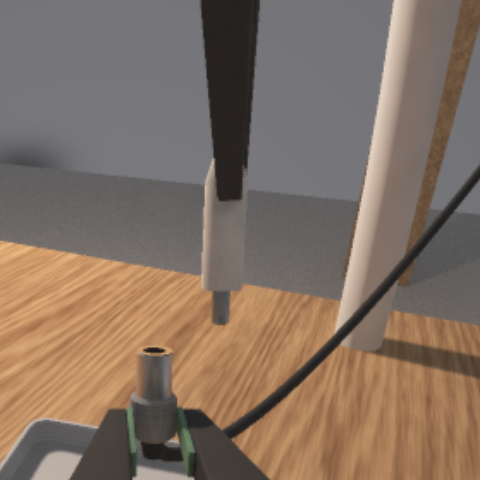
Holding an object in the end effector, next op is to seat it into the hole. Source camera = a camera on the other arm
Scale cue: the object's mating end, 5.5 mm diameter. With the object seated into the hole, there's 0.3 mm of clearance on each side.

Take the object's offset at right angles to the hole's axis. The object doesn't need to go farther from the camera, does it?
No, it doesn't.

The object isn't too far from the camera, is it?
Yes, it is.

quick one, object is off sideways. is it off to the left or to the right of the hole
to the right

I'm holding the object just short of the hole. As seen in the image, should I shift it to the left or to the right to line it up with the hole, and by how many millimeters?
To the left, 18.0 mm

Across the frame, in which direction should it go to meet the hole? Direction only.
left
